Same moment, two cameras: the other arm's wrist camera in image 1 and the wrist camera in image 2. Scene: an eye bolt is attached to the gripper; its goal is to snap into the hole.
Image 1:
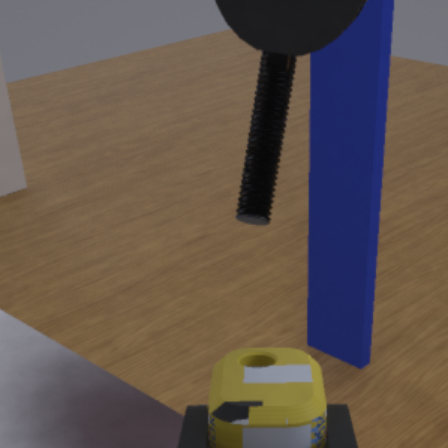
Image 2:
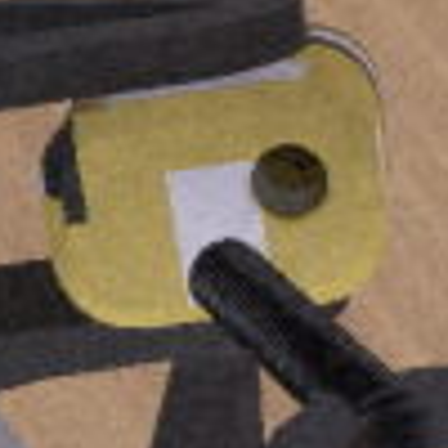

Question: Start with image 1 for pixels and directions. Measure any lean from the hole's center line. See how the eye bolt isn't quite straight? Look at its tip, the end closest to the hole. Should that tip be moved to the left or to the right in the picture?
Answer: Right
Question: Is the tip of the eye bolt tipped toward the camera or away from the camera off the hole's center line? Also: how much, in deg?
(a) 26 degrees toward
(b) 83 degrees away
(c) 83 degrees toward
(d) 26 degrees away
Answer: a
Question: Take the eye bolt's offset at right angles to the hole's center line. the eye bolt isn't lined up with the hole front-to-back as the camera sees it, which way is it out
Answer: forward, toward the camera
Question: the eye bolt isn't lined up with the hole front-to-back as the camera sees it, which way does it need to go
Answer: back, away from the camera
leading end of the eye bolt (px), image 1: (252, 221)
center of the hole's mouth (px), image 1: (257, 359)
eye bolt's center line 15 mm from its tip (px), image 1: (267, 129)
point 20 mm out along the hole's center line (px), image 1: (255, 250)
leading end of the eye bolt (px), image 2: (223, 273)
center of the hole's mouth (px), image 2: (288, 183)
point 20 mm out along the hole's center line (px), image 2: (275, 250)
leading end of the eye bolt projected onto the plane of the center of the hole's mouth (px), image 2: (246, 183)
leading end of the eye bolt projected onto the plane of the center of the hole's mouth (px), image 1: (254, 367)
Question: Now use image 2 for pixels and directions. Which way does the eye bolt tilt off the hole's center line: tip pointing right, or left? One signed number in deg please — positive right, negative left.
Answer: -28
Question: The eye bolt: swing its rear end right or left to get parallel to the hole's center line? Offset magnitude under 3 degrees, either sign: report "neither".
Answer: left
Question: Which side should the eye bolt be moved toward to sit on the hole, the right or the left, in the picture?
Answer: right
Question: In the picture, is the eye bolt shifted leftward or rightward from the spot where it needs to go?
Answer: It's shifted leftward.
